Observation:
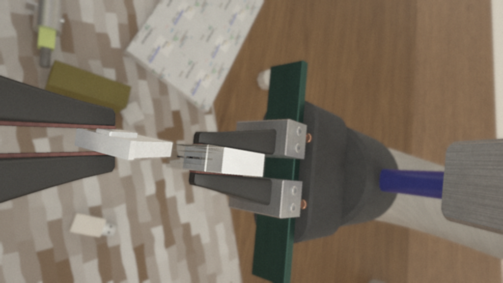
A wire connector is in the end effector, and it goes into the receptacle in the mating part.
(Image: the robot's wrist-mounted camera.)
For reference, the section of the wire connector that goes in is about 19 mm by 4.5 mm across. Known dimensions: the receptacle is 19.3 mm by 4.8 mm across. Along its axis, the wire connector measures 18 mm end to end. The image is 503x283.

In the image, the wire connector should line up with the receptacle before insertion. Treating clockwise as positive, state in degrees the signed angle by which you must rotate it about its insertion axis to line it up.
-8°
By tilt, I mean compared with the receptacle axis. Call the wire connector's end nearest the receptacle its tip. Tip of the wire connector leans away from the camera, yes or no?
Yes
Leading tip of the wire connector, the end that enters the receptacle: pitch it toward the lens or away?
Toward the lens
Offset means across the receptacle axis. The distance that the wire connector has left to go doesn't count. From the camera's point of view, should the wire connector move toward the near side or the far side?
Toward the far side.
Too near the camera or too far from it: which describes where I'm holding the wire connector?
Too near the camera.
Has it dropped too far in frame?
No
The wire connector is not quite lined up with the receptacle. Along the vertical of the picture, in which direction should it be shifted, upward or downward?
Downward
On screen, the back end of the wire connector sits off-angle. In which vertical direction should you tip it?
Up
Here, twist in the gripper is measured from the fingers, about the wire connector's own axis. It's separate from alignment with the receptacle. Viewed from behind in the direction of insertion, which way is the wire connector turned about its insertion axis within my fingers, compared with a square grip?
Clockwise
